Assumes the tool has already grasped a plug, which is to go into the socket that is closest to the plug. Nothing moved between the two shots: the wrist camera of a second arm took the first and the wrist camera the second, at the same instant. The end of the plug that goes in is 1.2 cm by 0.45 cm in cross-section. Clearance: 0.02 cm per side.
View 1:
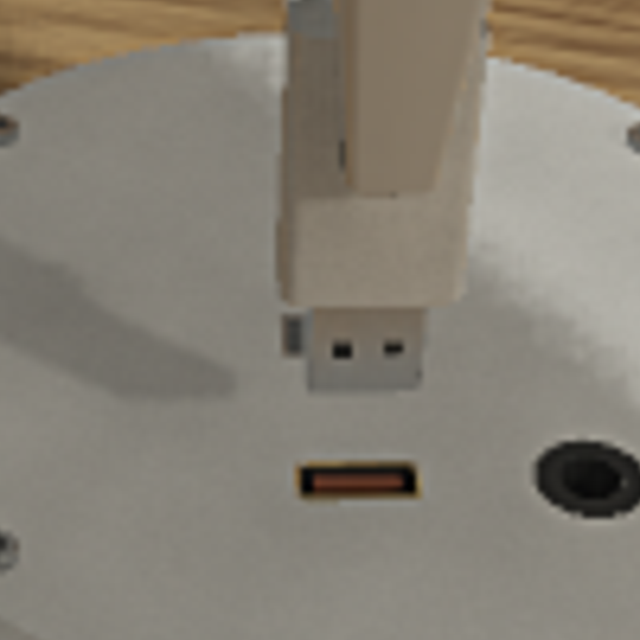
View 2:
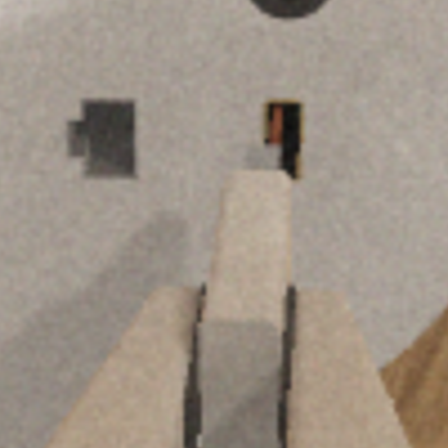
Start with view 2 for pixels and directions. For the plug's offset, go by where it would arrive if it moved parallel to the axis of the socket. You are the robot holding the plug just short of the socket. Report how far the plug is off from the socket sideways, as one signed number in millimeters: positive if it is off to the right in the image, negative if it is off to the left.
-3.1 mm
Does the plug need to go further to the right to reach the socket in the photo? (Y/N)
Y
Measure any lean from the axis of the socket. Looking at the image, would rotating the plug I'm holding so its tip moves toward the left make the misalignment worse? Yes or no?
No
